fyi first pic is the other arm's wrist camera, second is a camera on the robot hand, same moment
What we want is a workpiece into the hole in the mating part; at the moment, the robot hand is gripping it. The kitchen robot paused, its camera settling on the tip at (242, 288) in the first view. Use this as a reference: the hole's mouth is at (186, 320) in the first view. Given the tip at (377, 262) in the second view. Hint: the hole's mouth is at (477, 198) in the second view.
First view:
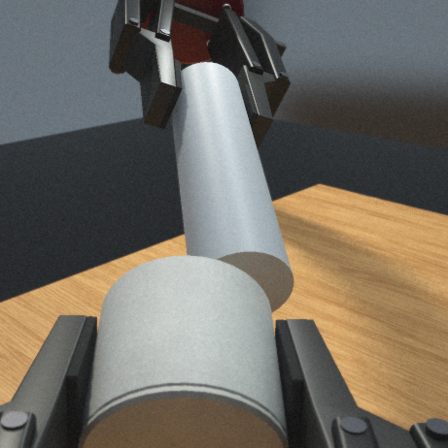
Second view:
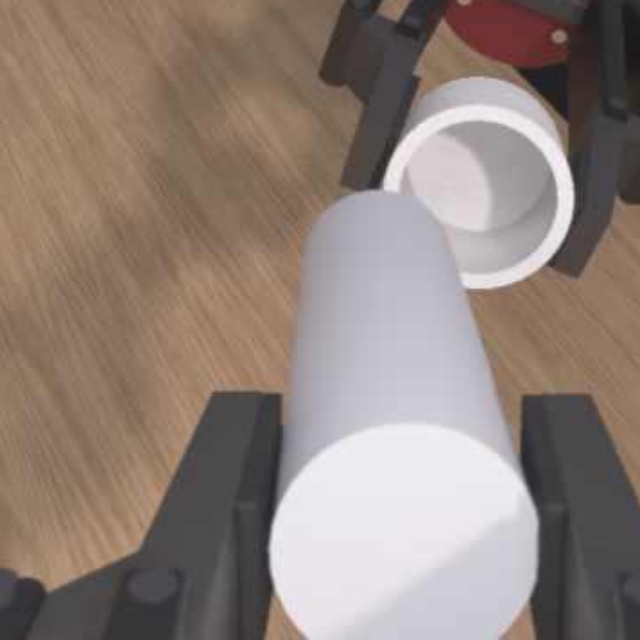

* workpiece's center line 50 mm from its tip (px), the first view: (222, 185)
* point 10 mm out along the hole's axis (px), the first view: (187, 292)
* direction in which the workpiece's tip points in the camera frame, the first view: [0.09, 0.59, -0.80]
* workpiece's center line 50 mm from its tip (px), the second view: (386, 348)
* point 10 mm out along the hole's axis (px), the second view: (477, 210)
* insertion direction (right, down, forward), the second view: [0.07, -0.18, 0.98]
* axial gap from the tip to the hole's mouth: 26.5 mm
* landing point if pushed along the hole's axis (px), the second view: (387, 226)
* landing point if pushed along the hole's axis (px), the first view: (248, 358)
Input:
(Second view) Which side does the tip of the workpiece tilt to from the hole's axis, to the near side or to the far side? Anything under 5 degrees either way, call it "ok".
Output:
ok
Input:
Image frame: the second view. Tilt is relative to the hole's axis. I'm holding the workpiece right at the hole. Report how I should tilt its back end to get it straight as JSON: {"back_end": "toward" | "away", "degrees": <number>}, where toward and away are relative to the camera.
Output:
{"back_end": "away", "degrees": 2.3}
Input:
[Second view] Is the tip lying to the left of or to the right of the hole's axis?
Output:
left
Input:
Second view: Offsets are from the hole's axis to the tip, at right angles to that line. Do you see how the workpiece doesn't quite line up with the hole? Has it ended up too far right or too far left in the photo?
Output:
It's ended up too far left.
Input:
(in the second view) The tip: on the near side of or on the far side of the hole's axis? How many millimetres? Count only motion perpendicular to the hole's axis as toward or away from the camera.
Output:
far side, 9.9 mm
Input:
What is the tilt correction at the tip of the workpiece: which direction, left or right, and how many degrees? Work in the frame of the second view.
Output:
Right, 6.2°
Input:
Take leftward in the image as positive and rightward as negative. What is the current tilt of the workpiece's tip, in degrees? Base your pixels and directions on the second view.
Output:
6.2°
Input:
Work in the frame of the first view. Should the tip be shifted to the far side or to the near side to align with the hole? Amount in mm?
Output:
near side, 15.4 mm
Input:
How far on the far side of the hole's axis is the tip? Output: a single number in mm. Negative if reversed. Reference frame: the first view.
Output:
15.4
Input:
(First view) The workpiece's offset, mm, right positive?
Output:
16.0 mm
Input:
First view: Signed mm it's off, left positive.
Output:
-16.0 mm
